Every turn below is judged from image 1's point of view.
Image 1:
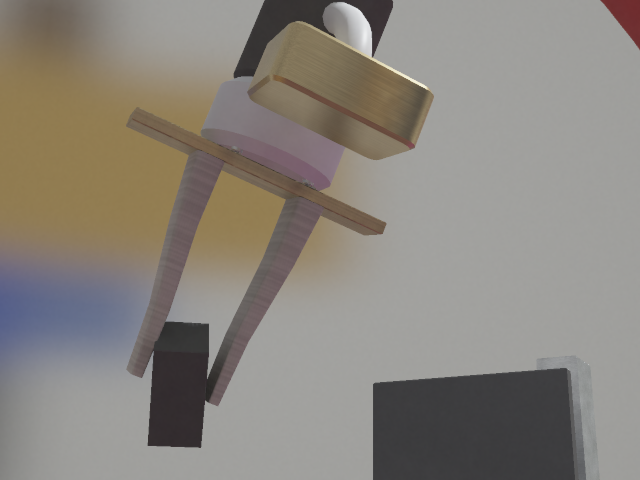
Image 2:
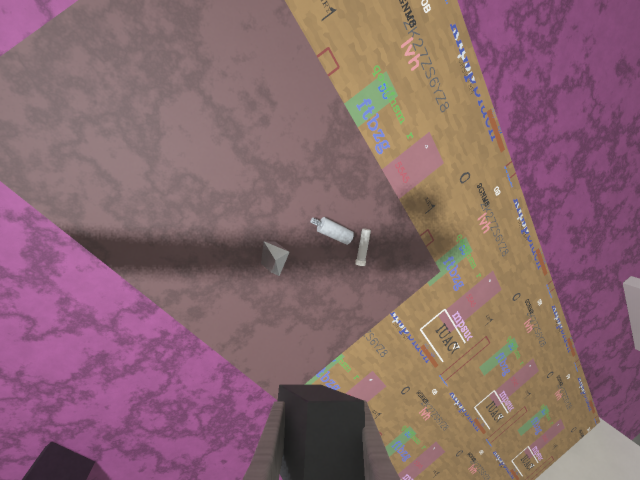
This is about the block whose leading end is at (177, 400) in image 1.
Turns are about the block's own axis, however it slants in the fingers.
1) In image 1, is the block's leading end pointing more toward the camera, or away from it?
toward
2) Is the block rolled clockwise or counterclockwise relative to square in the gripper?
counterclockwise
